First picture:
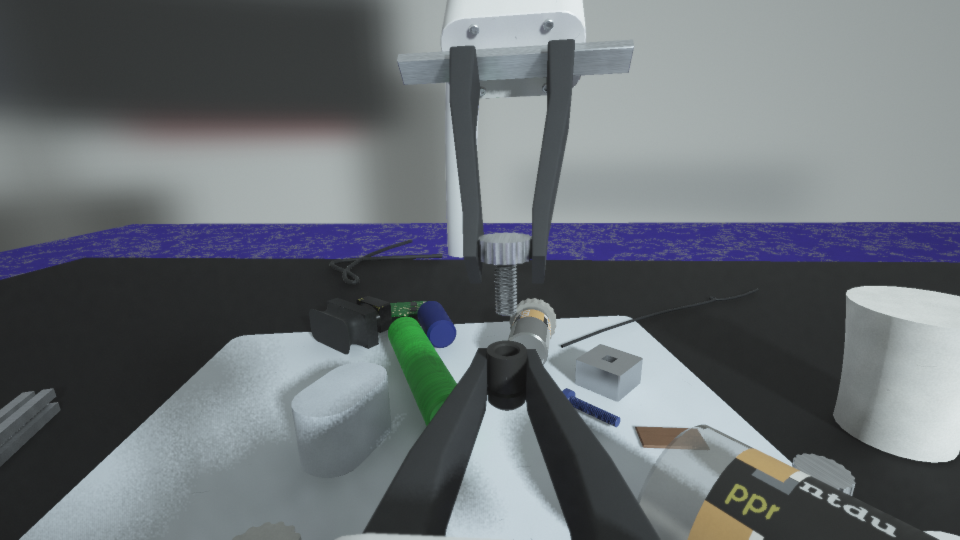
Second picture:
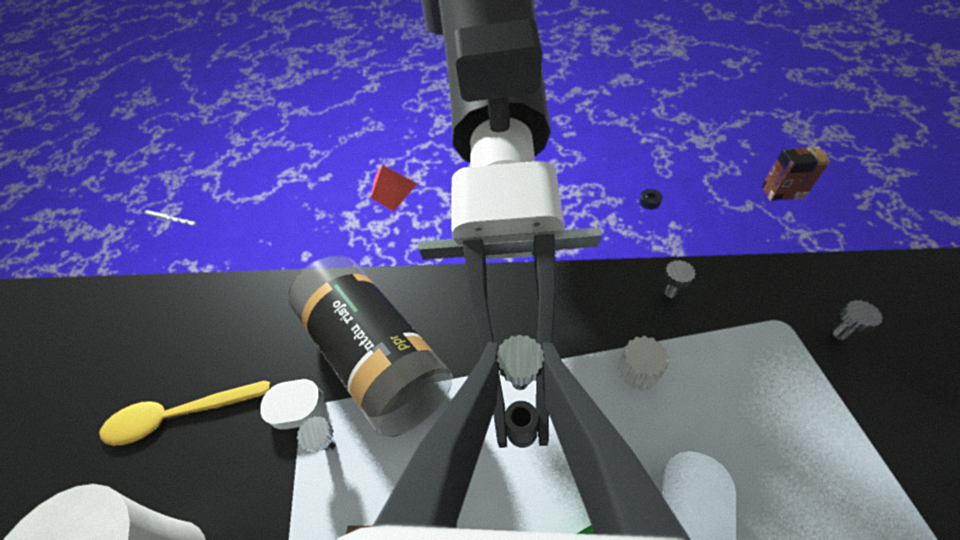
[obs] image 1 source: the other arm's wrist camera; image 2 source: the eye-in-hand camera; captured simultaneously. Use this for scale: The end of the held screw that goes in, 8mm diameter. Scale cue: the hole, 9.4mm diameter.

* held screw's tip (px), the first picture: (506, 312)
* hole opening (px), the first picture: (506, 349)
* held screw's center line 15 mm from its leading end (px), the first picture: (505, 272)
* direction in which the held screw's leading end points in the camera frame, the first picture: [0.03, 0.96, 0.26]
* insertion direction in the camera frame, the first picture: [0.02, 0.95, 0.30]
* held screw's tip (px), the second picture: (519, 382)
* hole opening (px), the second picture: (521, 416)
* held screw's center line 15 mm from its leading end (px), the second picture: (520, 369)
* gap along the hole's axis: 19.6 mm
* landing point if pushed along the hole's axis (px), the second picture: (520, 399)
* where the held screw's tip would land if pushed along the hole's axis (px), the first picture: (506, 360)
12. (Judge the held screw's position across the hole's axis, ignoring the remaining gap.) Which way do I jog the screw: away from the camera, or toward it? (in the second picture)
toward
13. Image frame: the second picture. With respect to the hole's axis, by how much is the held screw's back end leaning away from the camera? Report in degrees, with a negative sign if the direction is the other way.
-2
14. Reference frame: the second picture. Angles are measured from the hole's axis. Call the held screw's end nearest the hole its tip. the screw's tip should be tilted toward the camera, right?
yes
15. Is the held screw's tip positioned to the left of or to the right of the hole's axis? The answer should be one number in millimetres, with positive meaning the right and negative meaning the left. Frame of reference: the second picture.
-0.1
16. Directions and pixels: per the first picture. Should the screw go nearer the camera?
No
